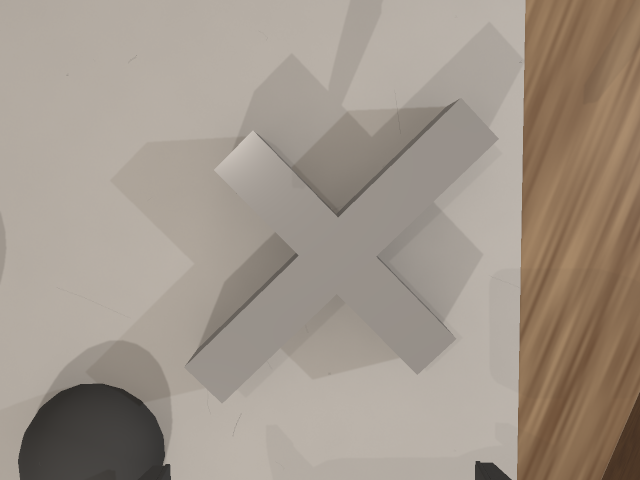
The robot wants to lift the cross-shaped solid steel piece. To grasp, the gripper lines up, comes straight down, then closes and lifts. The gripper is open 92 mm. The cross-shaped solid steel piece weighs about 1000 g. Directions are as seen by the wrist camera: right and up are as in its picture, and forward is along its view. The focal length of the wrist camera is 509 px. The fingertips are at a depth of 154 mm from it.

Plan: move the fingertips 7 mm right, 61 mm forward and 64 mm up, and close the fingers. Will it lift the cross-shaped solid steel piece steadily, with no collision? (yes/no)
yes

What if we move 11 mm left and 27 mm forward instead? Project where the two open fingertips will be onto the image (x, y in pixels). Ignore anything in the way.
(161, 439) and (419, 436)
